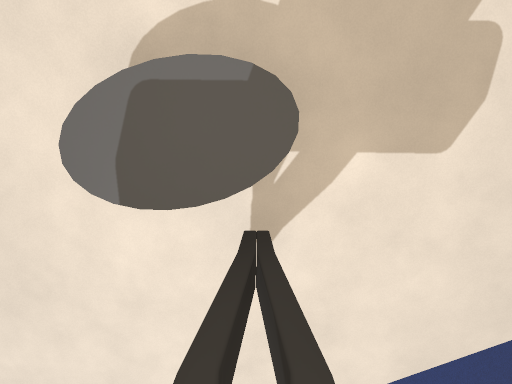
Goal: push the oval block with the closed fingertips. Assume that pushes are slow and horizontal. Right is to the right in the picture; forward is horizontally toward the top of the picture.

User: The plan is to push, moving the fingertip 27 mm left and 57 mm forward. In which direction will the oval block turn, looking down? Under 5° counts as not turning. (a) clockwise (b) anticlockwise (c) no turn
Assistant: c

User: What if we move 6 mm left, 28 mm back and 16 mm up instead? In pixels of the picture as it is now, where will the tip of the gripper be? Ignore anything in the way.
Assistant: (244, 313)

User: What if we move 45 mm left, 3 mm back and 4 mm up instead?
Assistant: (170, 256)
